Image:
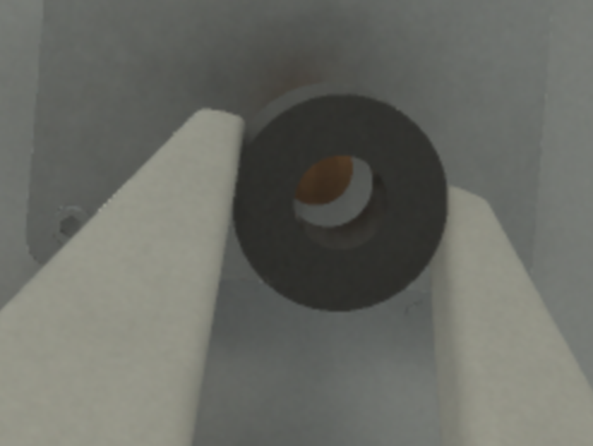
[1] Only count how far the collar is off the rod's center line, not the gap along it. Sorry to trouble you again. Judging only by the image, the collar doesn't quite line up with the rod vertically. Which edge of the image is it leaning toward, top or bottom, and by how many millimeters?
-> Top, 0.6 mm
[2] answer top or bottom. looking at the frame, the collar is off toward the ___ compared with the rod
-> top
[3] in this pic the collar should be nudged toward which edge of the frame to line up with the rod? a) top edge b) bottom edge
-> b
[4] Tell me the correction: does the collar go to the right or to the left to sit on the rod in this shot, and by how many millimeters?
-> To the left, 0.7 millimeters
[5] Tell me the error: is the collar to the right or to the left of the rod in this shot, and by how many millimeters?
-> To the right, 0.7 millimeters
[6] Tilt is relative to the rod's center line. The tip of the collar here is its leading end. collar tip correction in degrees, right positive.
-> 2
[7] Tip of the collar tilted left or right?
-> Left
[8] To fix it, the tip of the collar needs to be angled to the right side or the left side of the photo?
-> It needs to be angled to the right side.
